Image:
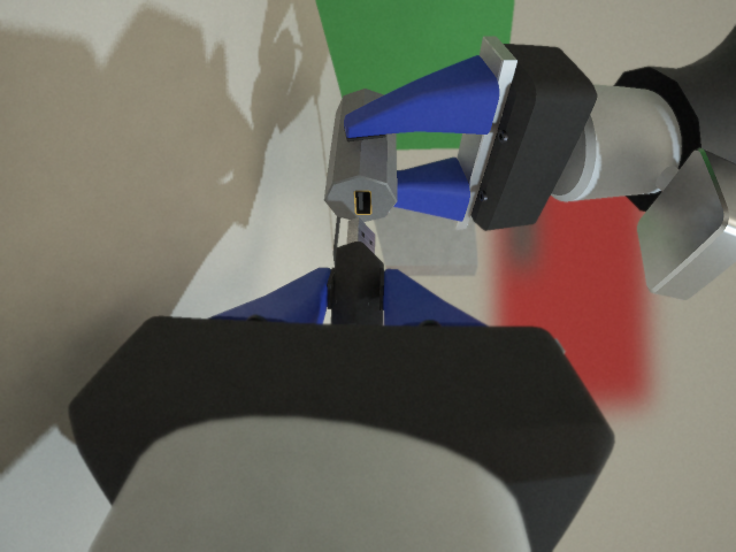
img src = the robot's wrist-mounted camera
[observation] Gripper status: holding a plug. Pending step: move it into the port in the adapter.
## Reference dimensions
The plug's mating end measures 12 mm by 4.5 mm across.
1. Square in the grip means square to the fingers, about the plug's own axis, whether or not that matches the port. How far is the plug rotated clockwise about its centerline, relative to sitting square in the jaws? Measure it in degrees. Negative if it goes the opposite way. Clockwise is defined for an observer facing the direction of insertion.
-29

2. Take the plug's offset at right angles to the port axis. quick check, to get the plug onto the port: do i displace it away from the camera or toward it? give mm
toward the camera, 5.5 mm

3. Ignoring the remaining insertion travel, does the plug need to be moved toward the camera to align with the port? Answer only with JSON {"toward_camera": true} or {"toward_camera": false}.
{"toward_camera": true}

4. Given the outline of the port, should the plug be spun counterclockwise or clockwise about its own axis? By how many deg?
29 degrees clockwise

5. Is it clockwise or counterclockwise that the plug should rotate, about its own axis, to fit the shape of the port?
clockwise

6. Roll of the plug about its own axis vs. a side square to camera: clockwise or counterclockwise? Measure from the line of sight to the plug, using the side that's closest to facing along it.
counterclockwise

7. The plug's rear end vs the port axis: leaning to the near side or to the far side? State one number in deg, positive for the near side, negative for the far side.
0
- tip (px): (362,227)
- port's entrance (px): (363,203)
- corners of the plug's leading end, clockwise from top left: (347,220), (358,216), (375,234), (365,237)
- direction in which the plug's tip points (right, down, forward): [0.03, -0.87, 0.49]

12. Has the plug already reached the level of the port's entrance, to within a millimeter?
no
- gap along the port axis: 6.7 mm
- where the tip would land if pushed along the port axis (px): (362,212)
